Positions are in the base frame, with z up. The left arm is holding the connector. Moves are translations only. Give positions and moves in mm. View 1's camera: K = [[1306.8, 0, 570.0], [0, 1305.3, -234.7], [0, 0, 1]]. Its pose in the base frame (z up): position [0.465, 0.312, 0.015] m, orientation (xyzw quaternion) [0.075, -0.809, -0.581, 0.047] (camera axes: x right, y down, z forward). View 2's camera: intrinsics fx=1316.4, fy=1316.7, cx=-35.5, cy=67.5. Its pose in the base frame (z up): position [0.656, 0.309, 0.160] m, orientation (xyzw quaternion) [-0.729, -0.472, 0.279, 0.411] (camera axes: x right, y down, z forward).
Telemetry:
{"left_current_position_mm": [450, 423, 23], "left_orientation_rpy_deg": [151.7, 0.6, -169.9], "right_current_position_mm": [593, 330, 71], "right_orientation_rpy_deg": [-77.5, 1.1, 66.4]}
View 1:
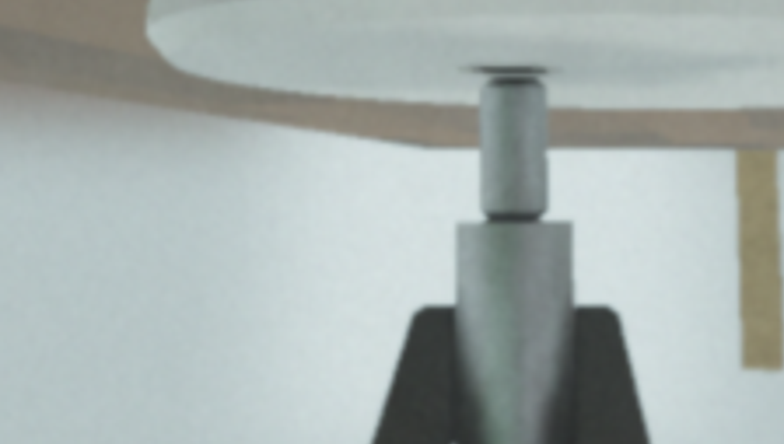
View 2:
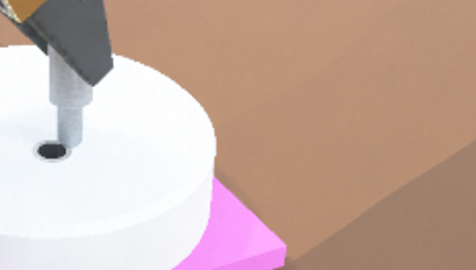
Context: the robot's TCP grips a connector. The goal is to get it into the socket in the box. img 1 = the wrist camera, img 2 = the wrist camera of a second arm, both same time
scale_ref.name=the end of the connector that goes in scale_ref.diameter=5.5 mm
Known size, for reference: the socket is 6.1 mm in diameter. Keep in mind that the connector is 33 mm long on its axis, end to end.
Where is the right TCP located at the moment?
[593, 330, 71]
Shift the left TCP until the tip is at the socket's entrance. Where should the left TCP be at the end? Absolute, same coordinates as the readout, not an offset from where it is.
[451, 418, 23]
